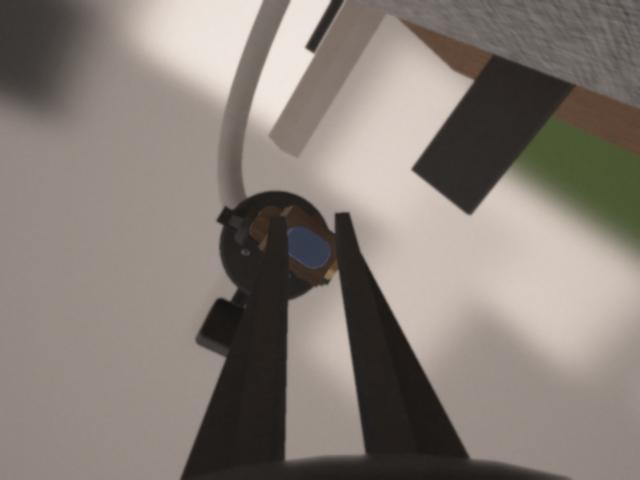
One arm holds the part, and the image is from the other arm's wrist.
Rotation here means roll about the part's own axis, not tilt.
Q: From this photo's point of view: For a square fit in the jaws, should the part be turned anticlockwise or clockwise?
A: anticlockwise
